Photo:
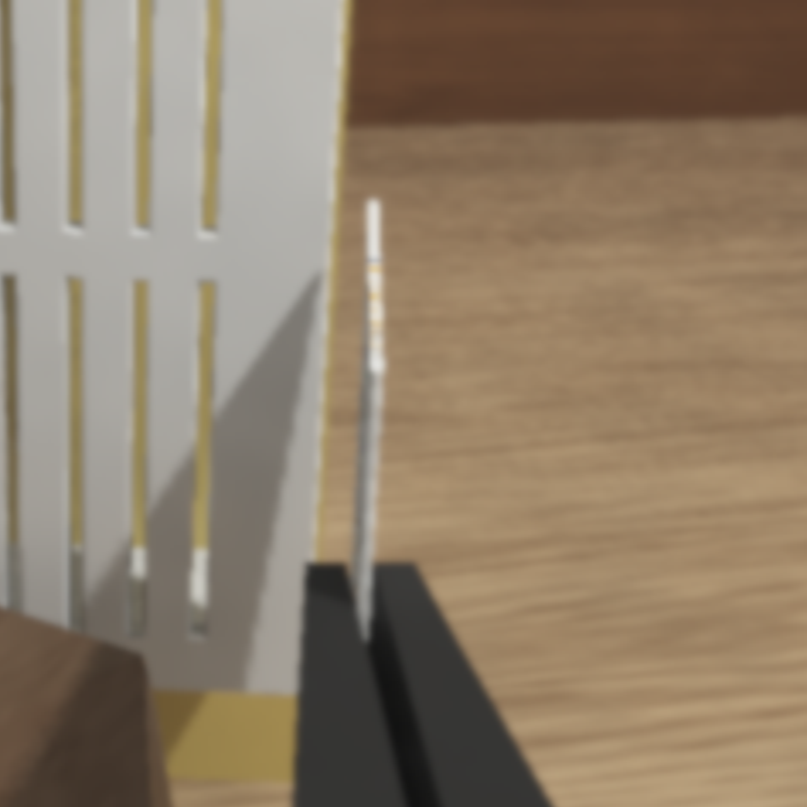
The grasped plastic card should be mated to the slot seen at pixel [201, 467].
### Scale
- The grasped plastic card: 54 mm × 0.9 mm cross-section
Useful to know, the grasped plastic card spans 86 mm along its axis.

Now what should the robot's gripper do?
Tilt the grasped plastic card's tail end 4° to the right and 7° further from the camera, pivoting on its leading end. Shift the grasped plastic card 22.4 mm to the left and 13.5 mm further from the camera. Then push it straight in.
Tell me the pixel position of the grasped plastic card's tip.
(362, 399)
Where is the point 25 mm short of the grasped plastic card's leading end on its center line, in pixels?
(362, 458)
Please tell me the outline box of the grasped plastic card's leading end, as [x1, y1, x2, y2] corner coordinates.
[350, 211, 376, 579]
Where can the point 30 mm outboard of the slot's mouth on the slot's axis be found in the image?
(191, 573)
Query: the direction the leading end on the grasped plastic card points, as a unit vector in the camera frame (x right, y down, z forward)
[0.09, -0.17, 0.98]
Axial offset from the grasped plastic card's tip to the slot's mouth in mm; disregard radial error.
7.8 mm
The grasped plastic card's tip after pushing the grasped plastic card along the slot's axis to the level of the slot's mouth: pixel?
(359, 377)
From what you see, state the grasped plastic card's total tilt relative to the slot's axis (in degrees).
8
